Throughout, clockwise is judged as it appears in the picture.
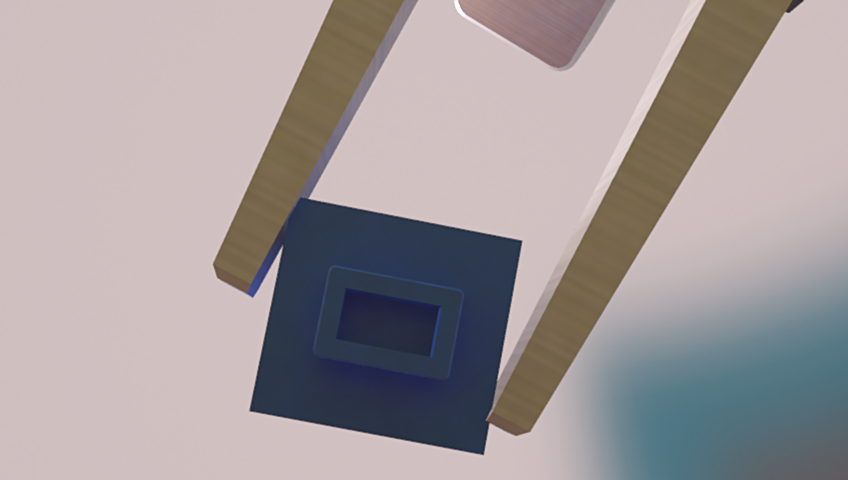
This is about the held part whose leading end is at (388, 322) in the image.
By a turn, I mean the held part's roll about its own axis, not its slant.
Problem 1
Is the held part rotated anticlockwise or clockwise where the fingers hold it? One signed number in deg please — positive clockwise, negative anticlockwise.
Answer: -17
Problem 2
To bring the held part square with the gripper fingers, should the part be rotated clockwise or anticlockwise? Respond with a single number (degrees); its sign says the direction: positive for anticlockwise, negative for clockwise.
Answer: -17
